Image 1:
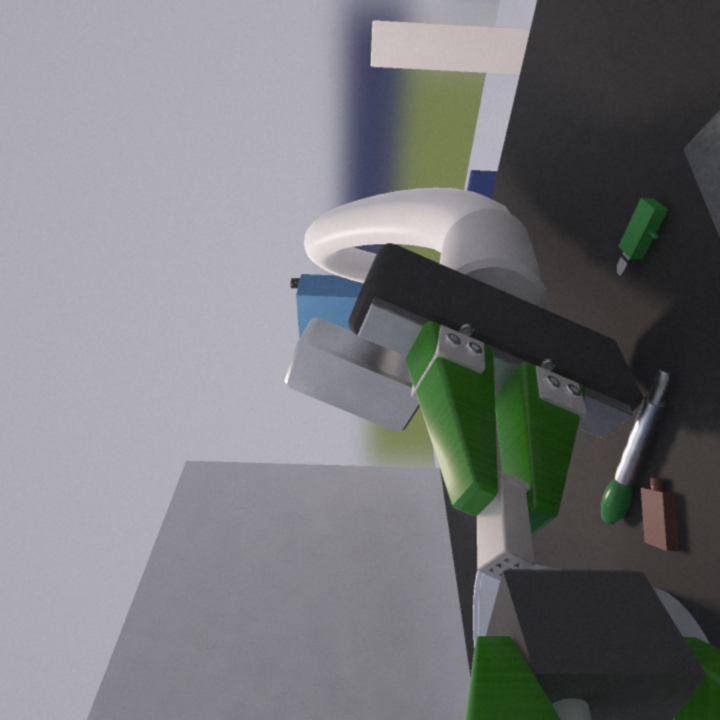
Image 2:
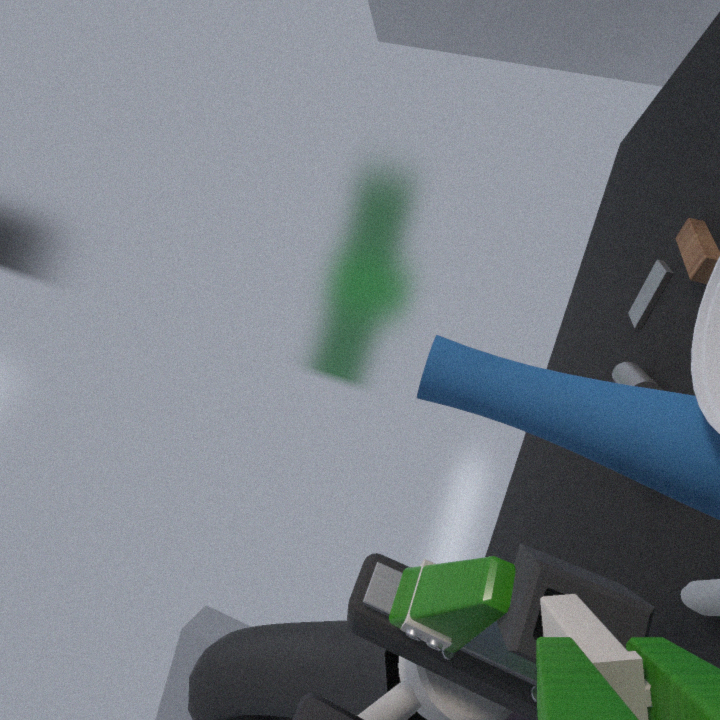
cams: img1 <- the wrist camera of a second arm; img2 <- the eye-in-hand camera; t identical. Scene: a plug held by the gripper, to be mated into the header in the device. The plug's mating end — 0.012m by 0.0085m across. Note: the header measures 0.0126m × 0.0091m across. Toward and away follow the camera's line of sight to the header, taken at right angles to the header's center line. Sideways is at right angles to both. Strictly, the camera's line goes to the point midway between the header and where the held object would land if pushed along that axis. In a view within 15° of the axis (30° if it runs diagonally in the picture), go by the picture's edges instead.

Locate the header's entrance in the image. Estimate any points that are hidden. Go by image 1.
(530, 598)
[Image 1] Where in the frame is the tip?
(505, 568)
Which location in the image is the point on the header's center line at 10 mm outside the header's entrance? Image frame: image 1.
(516, 558)
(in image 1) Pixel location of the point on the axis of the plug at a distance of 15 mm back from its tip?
(501, 514)
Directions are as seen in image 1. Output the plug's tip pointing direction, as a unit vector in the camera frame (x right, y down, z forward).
[-0.19, 0.57, -0.80]
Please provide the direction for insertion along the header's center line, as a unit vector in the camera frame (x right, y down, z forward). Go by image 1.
[0.01, 0.48, -0.88]
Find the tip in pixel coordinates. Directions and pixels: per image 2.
(560, 621)
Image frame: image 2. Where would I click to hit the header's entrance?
(557, 620)
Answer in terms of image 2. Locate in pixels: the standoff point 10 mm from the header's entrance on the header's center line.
(570, 637)
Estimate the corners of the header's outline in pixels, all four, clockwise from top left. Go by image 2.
(546, 586), (584, 602), (569, 655), (531, 638)
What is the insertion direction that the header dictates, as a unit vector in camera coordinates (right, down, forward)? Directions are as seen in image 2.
[0.14, 0.21, 0.97]
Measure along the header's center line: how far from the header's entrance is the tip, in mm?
8.9 mm
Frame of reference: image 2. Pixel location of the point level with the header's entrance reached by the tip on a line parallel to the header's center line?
(550, 607)
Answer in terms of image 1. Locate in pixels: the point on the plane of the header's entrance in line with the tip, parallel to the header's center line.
(517, 604)
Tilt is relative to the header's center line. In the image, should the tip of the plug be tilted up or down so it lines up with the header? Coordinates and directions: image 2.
down
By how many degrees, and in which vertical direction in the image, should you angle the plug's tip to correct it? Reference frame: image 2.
11° down
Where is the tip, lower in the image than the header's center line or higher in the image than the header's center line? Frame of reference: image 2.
Higher
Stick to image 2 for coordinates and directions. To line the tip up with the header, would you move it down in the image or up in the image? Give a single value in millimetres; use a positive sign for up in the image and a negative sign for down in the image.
-2.8
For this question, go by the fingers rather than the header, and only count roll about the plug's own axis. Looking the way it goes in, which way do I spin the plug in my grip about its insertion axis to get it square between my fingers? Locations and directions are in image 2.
Clockwise
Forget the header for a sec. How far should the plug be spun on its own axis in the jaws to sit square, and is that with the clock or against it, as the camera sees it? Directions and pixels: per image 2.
5 degrees with the clock
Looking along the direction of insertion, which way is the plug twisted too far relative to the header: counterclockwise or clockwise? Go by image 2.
counterclockwise
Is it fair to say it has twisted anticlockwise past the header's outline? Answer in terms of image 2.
Yes
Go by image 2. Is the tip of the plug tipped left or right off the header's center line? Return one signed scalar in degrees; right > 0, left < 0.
-8
